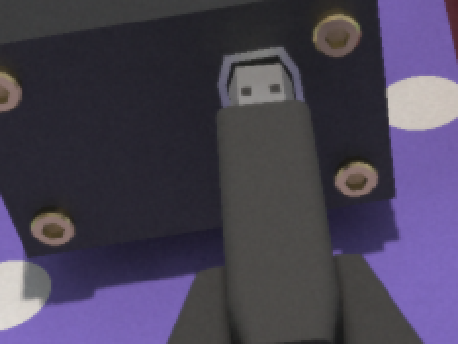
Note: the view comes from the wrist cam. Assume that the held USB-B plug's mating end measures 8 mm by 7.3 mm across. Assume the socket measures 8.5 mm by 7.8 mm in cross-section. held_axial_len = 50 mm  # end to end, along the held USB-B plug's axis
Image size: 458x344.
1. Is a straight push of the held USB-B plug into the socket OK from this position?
Not yet. Roll the held USB-B plug 4° anticlockwise, as seen from its tail end. Then slide it straight in.
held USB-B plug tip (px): (260, 89)
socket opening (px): (260, 84)
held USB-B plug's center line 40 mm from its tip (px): (284, 305)
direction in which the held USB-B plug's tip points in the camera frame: [-0.11, -0.74, 0.66]
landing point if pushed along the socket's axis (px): (260, 85)
